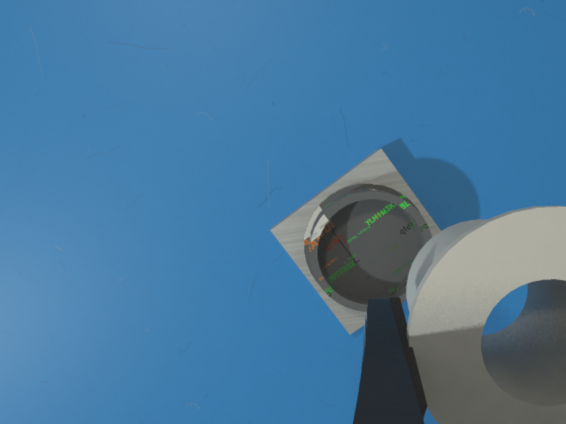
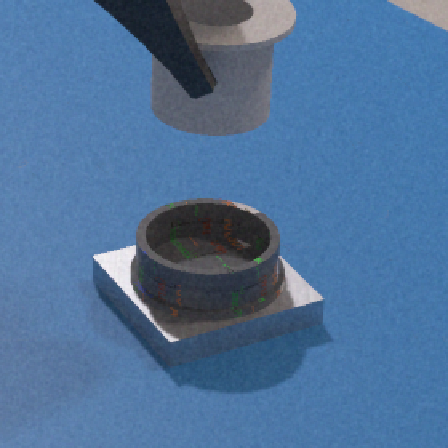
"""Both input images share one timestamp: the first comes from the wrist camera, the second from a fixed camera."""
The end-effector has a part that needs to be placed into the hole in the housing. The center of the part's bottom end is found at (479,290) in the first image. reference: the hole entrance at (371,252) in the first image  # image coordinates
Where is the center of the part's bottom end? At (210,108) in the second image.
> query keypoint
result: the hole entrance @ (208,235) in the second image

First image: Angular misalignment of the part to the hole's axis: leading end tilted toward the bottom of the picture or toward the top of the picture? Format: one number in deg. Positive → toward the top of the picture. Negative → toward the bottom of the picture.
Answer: -0.9
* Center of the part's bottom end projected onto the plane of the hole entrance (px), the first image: (419,245)
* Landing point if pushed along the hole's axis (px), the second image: (208,265)
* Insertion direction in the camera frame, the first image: [0.04, -0.12, 0.99]
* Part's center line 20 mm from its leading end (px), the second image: (213,47)
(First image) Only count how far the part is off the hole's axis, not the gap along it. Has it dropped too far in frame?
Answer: No
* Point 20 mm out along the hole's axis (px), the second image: (209,181)
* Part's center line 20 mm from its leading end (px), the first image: (516,319)
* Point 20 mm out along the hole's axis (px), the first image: (380,265)
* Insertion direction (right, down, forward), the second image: [-0.13, 0.81, 0.58]
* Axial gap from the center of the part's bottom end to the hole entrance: 56.2 mm
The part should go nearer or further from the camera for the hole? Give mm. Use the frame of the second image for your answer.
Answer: Further, 17.7 mm.
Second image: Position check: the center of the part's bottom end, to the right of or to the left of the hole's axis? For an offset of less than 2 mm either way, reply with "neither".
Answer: neither
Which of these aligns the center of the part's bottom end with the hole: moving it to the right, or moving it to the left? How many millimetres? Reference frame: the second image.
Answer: 0.2 mm left
